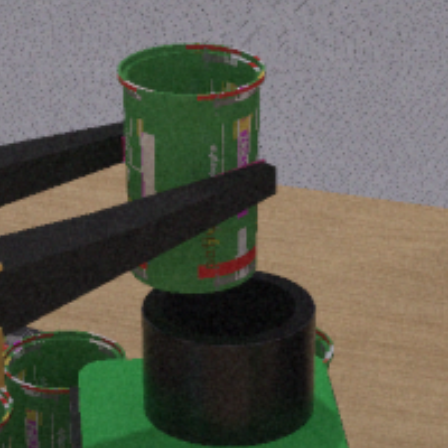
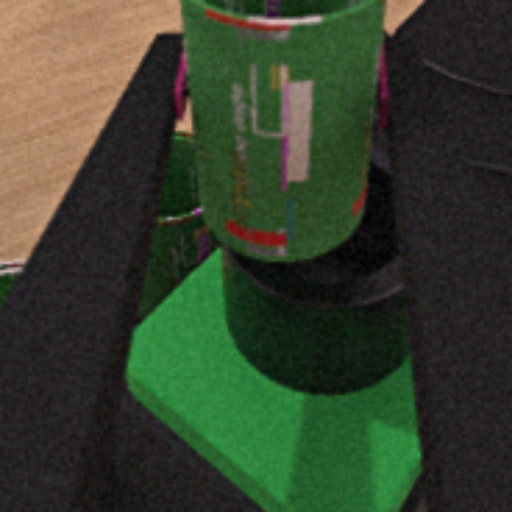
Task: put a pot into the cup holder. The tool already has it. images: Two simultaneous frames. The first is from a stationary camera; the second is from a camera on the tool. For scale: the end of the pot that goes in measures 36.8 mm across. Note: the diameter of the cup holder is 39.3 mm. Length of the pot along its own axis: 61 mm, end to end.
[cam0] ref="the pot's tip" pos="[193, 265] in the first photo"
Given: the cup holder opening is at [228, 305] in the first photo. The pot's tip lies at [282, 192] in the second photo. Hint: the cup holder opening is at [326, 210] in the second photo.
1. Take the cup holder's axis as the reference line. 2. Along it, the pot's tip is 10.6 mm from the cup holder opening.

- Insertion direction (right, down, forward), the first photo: [0.01, 0.91, 0.42]
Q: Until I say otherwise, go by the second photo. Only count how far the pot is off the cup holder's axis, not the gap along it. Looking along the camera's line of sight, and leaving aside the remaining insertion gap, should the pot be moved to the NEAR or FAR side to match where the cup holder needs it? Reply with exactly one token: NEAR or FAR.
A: FAR
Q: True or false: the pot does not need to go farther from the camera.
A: False
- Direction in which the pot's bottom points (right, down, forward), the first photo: [0.01, 0.91, 0.42]
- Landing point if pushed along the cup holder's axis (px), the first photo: [193, 298]
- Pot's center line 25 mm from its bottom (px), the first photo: [192, 186]
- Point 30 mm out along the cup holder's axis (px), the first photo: [228, 211]
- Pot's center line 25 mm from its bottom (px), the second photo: [282, 107]
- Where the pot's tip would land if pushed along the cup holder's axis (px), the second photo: [282, 224]
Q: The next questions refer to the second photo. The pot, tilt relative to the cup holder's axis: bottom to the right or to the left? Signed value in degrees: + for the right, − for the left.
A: 0
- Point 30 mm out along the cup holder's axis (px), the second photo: [331, 113]
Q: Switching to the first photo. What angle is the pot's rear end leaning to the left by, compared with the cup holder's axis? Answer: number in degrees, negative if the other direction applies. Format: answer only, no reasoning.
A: 0
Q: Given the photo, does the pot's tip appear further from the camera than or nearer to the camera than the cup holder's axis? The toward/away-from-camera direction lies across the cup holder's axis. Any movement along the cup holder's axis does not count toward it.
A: Further
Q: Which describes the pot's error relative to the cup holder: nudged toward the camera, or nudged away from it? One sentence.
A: It's nudged away from the camera.
